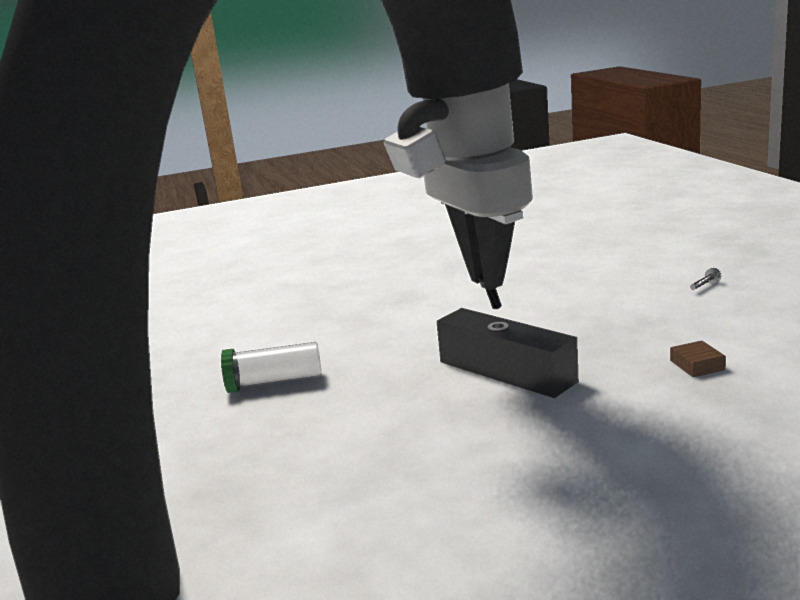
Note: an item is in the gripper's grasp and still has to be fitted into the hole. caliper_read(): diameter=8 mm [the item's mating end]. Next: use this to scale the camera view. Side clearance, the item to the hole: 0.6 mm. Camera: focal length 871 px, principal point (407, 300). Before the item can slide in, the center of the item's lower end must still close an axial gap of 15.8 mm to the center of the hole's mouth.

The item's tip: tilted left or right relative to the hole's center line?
Right
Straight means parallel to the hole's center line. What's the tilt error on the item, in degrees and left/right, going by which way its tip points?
12° right
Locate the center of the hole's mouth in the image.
(498, 325)
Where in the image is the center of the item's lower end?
(496, 306)
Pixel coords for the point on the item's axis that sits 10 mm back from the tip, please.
(493, 296)
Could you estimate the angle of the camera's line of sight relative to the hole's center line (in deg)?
66
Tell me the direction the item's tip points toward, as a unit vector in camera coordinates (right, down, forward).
[0.32, 0.74, 0.60]
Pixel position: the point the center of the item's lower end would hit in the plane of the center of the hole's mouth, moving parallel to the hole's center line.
(498, 325)
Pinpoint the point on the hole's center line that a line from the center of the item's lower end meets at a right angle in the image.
(496, 306)
